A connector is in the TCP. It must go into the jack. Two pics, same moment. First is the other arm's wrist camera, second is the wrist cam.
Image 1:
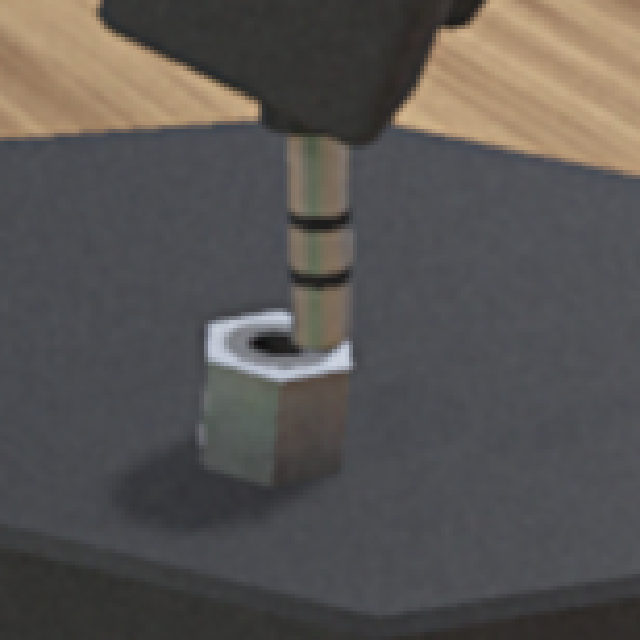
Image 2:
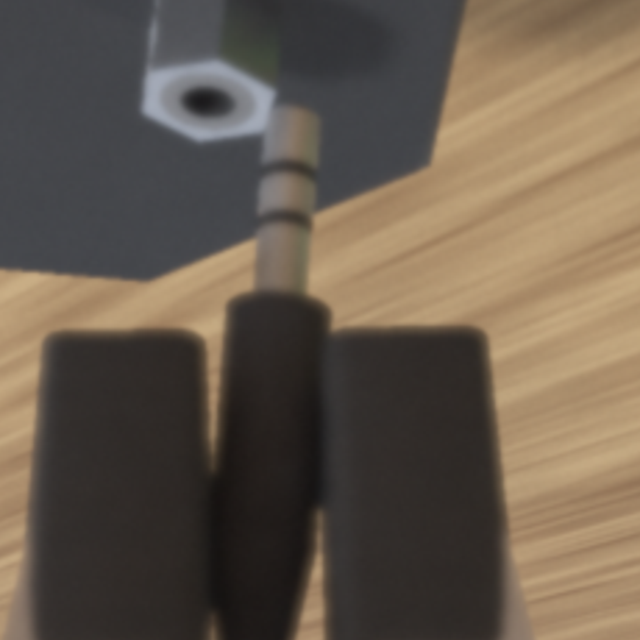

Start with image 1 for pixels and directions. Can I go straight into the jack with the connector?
No. Tilt the connector's back end 5.0° to the right, pivoting on its tip. Move the connector 2.5 mm to the left and 7.2 mm further from the camera. Then slide it straight in.
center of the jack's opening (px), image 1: (279, 345)
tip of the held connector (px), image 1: (321, 345)
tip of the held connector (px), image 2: (293, 113)
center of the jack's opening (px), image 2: (208, 102)
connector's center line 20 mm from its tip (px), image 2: (272, 399)
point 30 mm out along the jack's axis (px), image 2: (166, 505)
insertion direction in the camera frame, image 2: [0.08, -0.93, 0.35]
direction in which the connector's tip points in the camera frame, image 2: [0.07, -0.96, 0.26]
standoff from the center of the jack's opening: 3.5 mm
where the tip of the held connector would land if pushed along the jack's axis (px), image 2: (297, 68)
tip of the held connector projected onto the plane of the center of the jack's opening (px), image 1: (316, 399)

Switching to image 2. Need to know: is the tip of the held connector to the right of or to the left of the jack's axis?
right

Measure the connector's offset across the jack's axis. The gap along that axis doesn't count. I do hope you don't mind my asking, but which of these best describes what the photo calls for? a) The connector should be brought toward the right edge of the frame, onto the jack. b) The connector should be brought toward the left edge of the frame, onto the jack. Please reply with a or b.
b

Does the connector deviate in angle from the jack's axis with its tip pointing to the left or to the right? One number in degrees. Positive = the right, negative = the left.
-0.6
